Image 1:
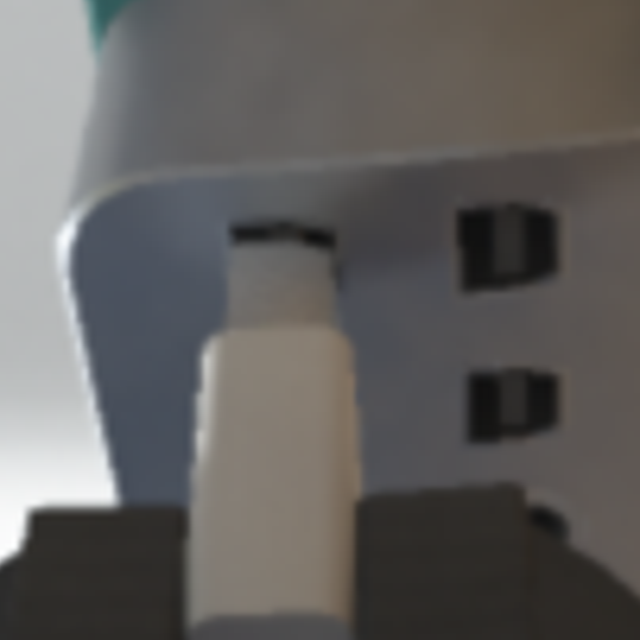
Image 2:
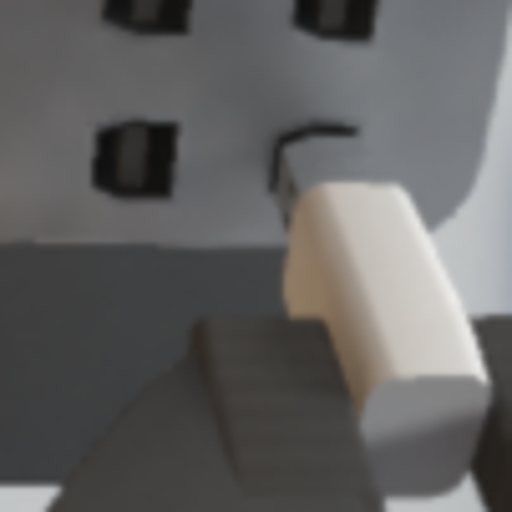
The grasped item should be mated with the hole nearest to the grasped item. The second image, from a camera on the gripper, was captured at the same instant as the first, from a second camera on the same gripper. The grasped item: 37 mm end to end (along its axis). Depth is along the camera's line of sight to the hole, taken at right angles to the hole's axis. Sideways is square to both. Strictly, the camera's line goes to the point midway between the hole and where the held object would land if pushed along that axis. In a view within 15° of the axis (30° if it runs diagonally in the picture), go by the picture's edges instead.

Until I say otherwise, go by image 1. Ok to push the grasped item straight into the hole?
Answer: Yes. It's lined up and straight, so guide it straight in.
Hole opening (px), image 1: (285, 265)
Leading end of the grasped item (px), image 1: (285, 281)
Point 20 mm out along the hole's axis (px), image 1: (281, 449)
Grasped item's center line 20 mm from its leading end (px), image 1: (280, 468)
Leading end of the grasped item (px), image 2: (316, 172)
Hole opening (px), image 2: (312, 164)
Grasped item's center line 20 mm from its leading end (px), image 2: (365, 297)
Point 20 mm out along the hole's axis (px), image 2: (360, 285)
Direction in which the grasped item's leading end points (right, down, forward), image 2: [0.01, -0.46, 0.89]
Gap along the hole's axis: 1.8 mm
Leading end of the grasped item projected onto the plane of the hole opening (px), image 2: (312, 163)
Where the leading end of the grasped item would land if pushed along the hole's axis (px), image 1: (286, 267)
